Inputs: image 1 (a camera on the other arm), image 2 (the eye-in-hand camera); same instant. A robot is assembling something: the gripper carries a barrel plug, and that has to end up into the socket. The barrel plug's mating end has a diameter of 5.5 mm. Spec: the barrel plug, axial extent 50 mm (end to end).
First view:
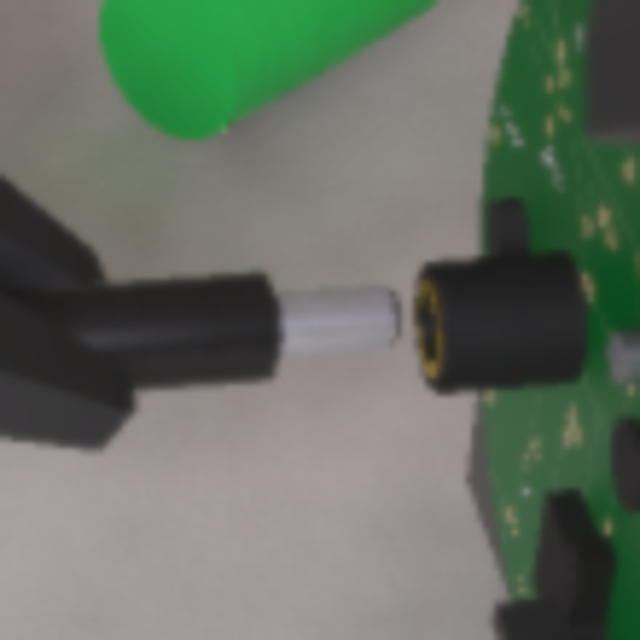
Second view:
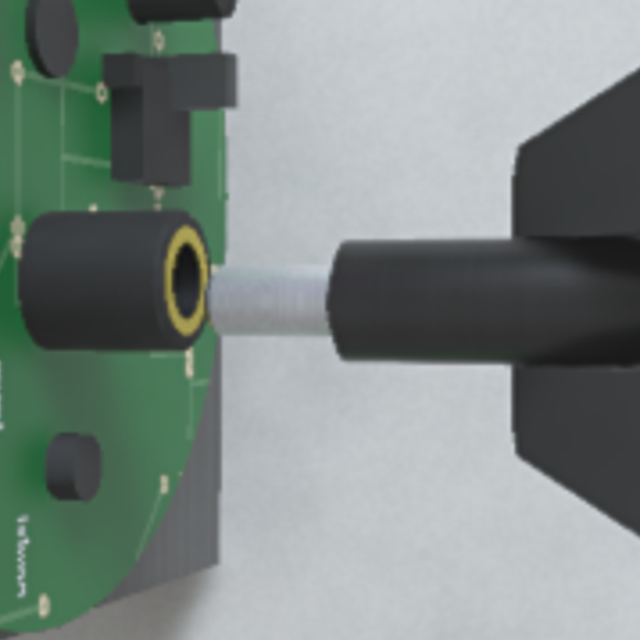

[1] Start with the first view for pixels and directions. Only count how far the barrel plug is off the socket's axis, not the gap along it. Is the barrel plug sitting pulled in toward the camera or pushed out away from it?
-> Pushed out away from the camera, 1.0 mm.
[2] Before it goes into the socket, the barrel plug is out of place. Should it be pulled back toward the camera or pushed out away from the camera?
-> Pulled back
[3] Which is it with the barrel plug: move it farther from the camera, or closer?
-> Move it closer to the camera, 1.0 mm.
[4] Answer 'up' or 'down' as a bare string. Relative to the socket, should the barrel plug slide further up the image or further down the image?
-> down
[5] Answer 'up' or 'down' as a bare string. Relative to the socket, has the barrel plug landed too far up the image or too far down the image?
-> up
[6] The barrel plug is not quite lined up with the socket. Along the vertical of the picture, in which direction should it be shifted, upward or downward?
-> Downward
